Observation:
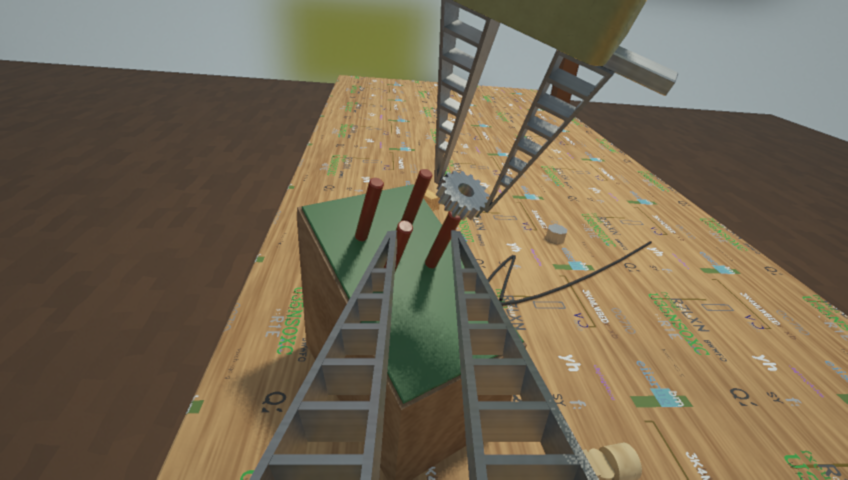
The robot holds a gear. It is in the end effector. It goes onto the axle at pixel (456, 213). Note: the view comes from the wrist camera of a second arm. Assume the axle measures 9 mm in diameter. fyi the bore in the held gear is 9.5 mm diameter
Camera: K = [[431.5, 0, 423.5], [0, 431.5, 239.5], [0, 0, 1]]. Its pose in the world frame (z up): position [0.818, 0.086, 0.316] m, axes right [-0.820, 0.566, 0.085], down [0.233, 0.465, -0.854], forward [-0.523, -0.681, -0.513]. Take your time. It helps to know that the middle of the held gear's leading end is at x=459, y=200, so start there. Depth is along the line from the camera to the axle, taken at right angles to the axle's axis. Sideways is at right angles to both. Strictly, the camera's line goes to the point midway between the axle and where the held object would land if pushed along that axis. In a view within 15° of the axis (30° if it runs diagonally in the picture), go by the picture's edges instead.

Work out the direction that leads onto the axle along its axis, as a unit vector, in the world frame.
[0.00, -0.37, -0.93]

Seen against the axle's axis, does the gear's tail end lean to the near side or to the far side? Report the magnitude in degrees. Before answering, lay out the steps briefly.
If it were straight, the gear would be seen about 50° from end-on
It's seen about 50° from end-on
Its tail end leans 50 - 50 = 0°
Answer: 0°

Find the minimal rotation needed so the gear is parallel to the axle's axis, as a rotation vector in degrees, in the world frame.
[5, 3, -1]

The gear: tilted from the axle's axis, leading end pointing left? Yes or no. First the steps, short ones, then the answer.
Leading end at x=459, y=200
10 mm back along its center line: x=467, y=187
If it were straight, that would be at x=465, y=186
The difference has a component of 2.0 px right
At about 1.92 px/mm, that's 2.0 / 1.92 = 1.0 mm
Its tail end leans asin(1.0 / 10) = 6° that way, so its leading end points left
Answer: yes

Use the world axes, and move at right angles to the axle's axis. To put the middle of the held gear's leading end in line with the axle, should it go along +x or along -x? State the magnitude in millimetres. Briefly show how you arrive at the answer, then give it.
Move right ≈ 1.8 mm, along [-0.61, 0.74, -0.29]
Move to the far side ≈ 13.0 mm, along [-0.79, -0.57, 0.22]
x: 1.8 × -0.61 + 13.0 × -0.79 = -11.4 mm
Answer: 11.4 mm -x

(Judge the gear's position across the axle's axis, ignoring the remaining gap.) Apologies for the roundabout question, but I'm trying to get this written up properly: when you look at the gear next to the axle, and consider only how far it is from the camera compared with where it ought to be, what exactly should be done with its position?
Move it farther from the camera

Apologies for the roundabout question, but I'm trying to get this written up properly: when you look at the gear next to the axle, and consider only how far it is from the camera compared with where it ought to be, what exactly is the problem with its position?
It's too close to the camera

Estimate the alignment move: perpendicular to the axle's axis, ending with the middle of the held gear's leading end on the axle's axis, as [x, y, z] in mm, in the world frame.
[-11.4, -6.1, 2.4]
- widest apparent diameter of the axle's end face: 12 px
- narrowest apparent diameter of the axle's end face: 8 px
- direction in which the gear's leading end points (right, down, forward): [-0.38, 0.57, 0.73]
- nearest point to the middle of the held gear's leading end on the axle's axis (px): x=468, y=188
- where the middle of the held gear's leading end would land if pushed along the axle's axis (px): x=446, y=225
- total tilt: 6°
